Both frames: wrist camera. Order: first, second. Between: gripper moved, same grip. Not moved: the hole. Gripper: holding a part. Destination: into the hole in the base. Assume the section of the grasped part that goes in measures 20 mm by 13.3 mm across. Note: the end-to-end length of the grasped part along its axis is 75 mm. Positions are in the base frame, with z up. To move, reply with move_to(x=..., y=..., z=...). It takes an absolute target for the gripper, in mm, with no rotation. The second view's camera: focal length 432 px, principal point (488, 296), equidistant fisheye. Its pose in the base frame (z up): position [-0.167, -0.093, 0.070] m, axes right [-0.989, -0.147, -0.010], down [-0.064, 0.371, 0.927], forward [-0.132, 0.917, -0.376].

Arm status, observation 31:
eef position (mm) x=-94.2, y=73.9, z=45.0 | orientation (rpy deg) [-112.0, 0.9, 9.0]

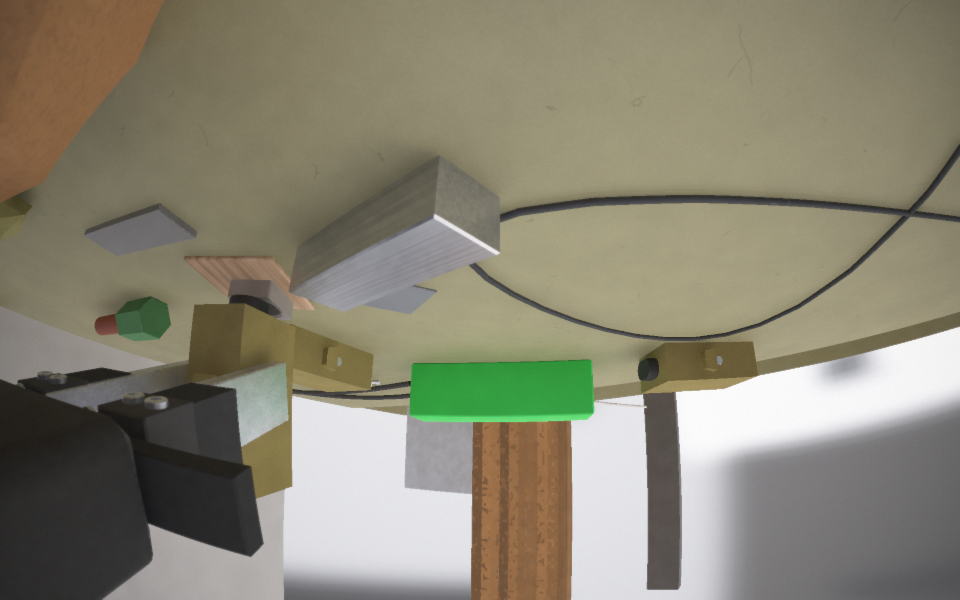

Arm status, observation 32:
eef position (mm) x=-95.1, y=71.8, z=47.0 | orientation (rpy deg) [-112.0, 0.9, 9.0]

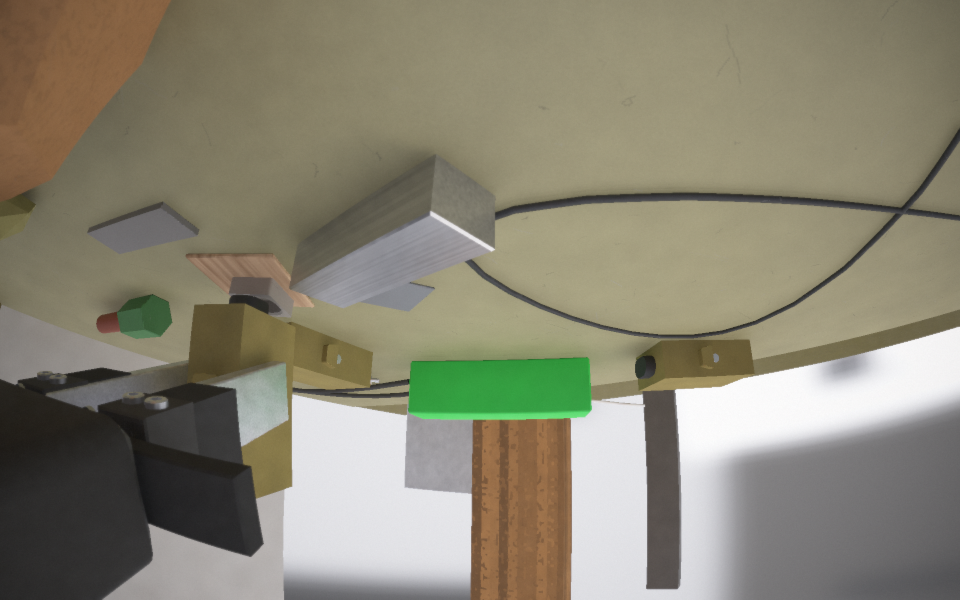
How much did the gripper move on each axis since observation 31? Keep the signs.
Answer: x=-0.9, y=-2.1, z=2.0
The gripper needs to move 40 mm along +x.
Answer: move_to(x=-55.1, y=71.8, z=47.0)
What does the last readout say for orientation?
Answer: [-112.0, 0.9, 9.0]
